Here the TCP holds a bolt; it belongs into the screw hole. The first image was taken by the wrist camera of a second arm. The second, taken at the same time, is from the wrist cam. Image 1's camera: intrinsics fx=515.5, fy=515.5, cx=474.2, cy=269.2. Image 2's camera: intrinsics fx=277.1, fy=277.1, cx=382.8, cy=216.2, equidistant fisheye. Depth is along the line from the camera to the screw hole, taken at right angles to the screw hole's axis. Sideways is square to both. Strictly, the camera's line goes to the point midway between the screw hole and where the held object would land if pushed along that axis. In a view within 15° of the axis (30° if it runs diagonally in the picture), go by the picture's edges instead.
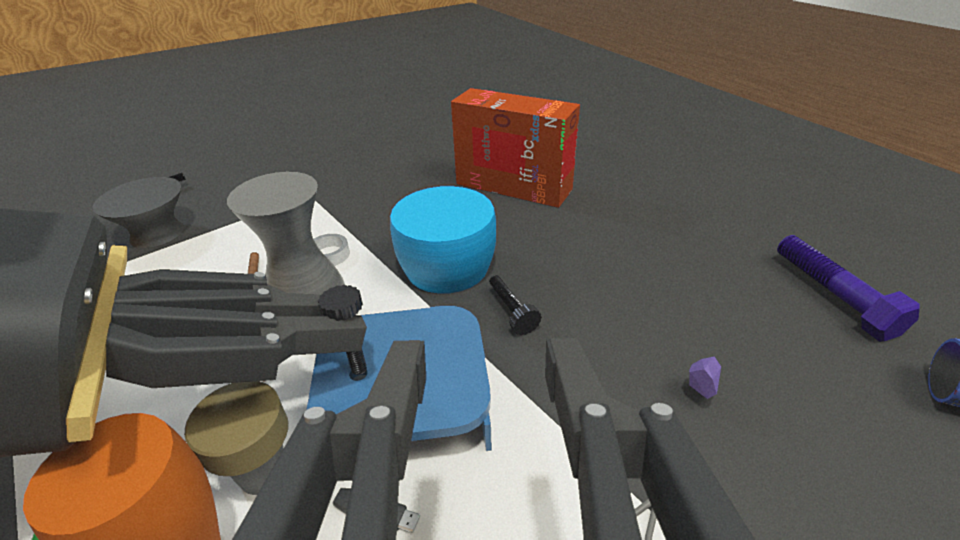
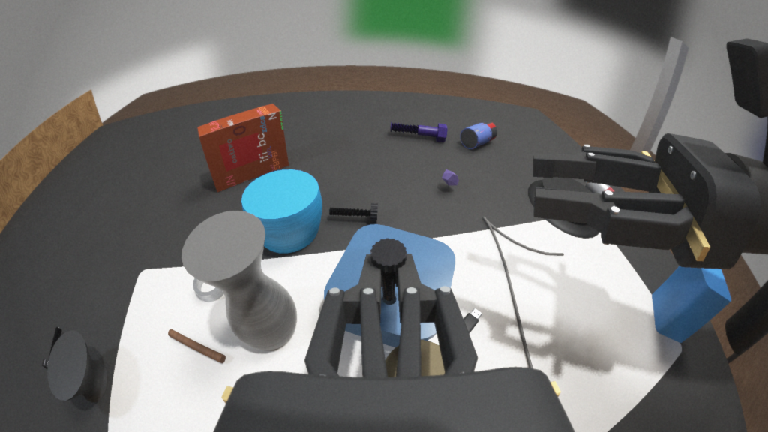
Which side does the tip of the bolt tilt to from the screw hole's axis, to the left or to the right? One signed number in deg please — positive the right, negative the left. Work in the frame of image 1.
0
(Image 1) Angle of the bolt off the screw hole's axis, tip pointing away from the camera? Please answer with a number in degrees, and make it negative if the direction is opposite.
-4
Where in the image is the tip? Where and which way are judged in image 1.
(359, 369)
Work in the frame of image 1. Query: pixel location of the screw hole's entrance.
(358, 373)
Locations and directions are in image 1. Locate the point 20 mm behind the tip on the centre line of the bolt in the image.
(351, 339)
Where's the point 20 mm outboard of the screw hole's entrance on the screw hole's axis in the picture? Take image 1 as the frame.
(350, 346)
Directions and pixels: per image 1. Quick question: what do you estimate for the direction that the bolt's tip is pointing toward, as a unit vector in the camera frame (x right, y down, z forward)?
[0.07, 0.82, 0.56]
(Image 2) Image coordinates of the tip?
(388, 295)
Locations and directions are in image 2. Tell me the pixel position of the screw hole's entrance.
(389, 298)
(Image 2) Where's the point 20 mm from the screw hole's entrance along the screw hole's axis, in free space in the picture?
(391, 282)
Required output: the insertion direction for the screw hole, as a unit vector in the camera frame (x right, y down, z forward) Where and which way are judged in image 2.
[-0.05, 0.73, 0.68]
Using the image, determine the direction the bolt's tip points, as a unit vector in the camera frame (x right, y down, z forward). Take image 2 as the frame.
[0.02, 0.73, 0.68]
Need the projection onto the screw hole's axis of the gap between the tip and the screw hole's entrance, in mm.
2.0 mm
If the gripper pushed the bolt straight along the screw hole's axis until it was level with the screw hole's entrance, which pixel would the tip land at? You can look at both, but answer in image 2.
(388, 297)
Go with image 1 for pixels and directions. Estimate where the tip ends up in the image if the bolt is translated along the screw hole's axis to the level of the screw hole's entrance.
(360, 372)
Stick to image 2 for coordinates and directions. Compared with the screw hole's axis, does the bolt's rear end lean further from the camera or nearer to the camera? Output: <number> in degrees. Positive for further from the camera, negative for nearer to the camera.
-1
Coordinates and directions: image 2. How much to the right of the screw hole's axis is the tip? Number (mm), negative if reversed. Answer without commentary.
-0.6
